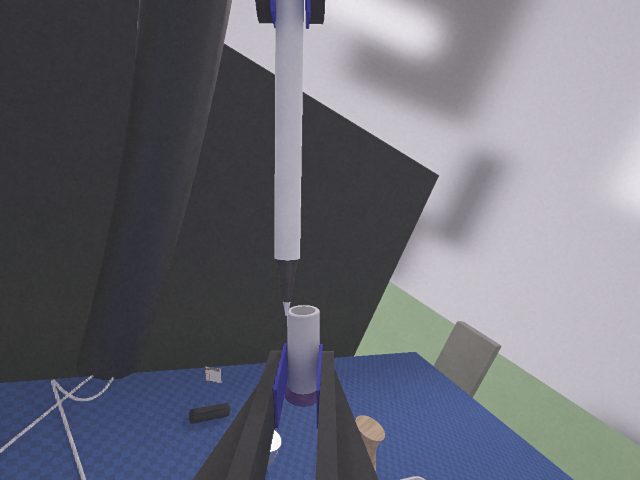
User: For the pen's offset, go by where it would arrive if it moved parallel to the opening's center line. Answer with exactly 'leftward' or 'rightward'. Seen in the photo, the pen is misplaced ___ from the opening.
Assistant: leftward
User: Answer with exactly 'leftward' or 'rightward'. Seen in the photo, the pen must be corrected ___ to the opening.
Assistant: rightward
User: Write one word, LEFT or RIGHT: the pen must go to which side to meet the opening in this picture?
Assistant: RIGHT
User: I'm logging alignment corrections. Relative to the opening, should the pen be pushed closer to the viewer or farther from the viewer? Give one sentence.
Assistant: It should be pushed farther from the viewer.
